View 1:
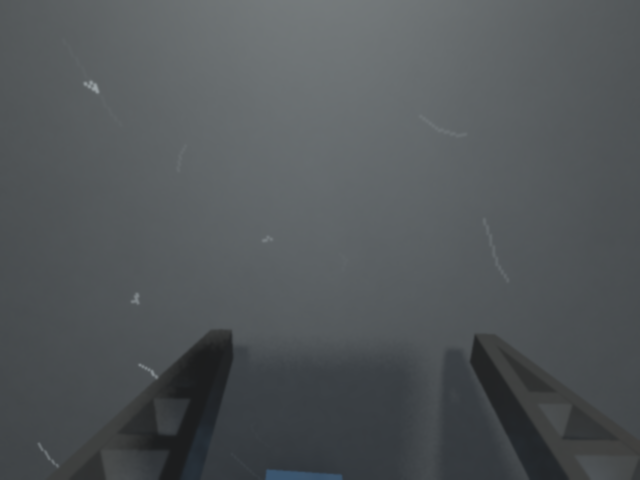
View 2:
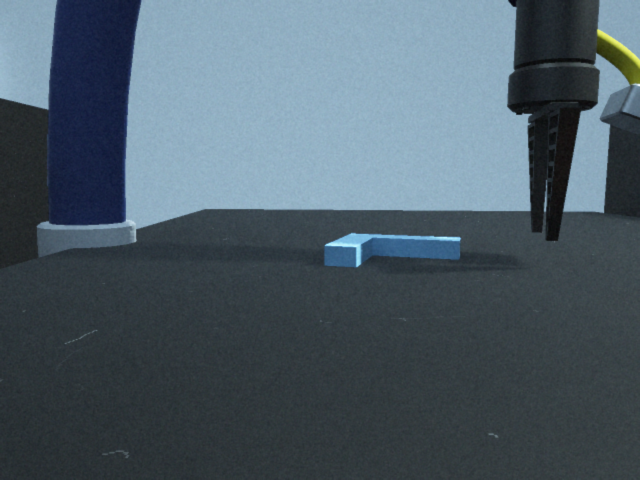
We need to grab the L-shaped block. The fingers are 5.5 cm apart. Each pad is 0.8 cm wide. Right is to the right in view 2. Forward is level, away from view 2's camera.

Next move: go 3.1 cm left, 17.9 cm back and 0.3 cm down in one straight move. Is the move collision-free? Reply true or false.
true
